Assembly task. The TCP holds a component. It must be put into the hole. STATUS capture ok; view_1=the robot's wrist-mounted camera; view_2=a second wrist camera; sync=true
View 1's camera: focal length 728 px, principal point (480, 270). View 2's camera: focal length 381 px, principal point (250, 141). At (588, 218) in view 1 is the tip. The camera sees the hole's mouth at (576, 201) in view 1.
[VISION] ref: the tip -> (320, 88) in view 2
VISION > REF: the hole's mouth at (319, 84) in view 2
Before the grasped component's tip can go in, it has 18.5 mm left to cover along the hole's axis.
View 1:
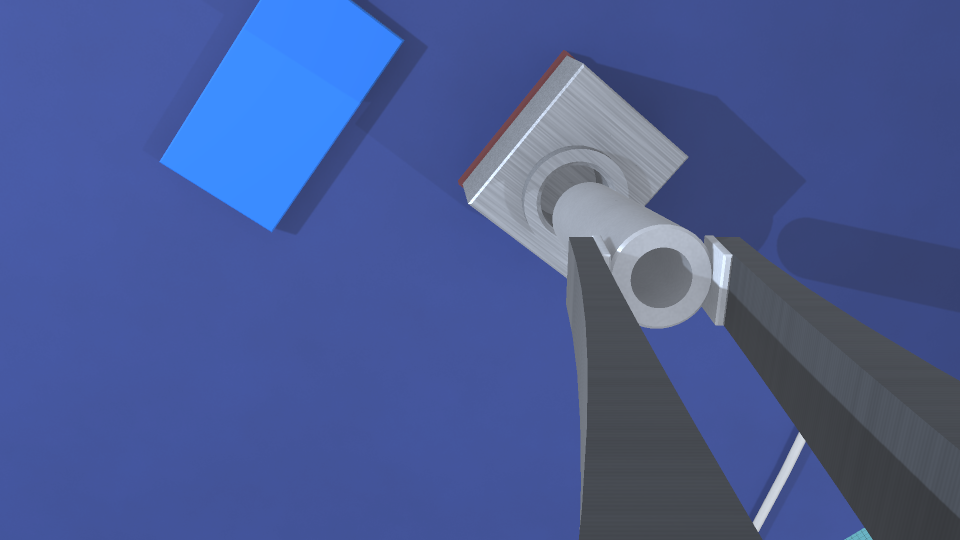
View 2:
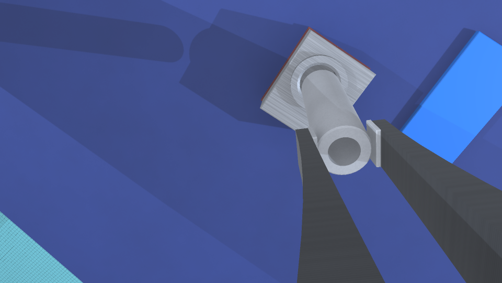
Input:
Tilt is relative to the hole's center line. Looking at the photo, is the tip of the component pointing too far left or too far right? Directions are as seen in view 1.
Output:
It's pointing too far right.

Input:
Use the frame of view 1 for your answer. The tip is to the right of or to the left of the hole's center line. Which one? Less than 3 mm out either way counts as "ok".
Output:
ok

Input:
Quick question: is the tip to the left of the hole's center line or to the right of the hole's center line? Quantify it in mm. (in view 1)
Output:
0 mm

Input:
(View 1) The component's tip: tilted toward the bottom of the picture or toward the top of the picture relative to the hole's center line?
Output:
down

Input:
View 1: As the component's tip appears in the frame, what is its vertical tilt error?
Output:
Tip tilted down
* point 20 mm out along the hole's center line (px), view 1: (589, 218)
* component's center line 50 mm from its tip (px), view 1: (624, 248)
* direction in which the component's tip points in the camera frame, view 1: [-0.06, -0.23, 0.97]
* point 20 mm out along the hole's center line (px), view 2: (321, 90)
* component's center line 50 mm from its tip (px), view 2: (332, 120)
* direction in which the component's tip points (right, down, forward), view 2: [0.04, -0.45, 0.89]
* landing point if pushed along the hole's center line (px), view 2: (319, 83)
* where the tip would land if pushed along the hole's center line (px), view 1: (576, 202)

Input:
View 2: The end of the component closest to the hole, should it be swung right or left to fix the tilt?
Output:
It should be swung right.

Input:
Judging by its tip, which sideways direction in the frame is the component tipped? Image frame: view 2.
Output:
Left

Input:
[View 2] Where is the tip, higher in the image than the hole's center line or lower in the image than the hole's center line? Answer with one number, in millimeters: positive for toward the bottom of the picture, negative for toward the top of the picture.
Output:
-1

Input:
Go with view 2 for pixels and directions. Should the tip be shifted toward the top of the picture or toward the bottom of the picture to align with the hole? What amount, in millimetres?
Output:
down, 1 mm
